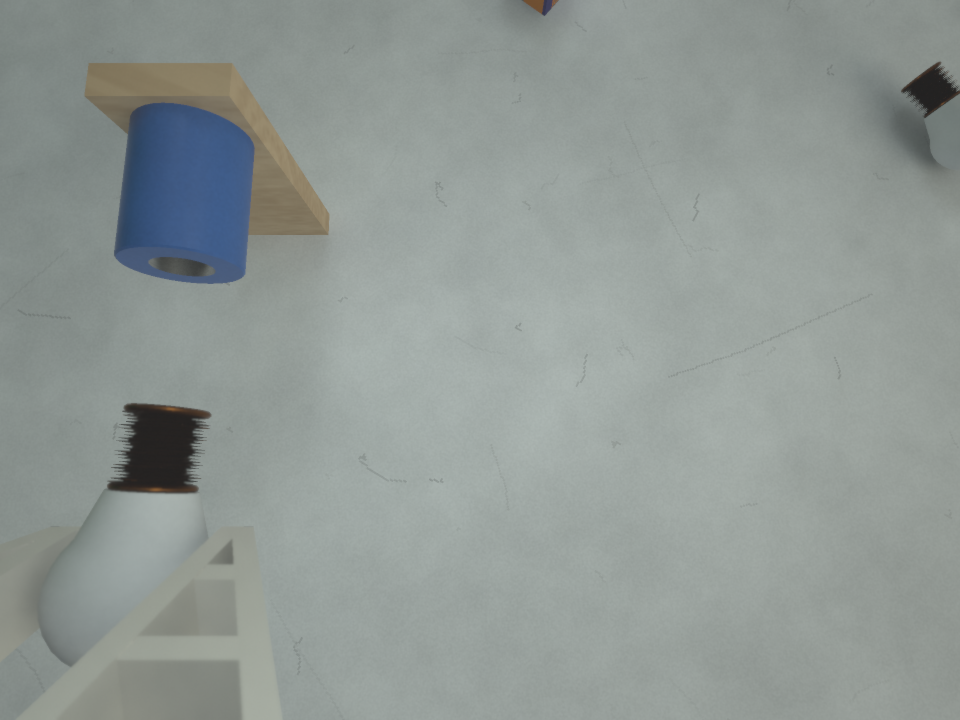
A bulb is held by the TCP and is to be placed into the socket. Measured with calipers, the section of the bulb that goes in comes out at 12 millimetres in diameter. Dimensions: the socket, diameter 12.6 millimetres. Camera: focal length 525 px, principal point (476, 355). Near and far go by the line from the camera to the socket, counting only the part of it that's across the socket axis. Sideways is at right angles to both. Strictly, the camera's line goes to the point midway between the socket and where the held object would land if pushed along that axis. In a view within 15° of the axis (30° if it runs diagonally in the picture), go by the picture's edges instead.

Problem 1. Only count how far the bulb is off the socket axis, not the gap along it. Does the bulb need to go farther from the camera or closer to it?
Farther from the camera, by 33 mm.
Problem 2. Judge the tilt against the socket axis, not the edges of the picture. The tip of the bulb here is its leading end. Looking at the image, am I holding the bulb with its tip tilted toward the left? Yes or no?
No
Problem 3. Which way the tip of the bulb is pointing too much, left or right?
It points too much to the right.
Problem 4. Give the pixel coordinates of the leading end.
(169, 408)
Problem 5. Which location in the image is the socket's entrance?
(182, 267)
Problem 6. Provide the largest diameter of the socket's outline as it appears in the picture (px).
68
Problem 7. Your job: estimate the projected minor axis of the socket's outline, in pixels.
17
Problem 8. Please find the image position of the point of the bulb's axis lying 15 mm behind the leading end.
(149, 512)
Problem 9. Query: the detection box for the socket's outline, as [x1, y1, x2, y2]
[148, 257, 215, 276]
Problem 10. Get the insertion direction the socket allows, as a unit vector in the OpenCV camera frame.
[0.00, -0.99, 0.16]
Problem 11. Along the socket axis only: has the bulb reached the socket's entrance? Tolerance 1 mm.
no
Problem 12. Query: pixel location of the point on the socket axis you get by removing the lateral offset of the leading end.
(168, 417)
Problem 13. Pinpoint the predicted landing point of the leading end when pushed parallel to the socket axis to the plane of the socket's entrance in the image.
(188, 209)
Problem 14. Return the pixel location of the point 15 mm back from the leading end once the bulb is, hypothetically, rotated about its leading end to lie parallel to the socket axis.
(159, 511)
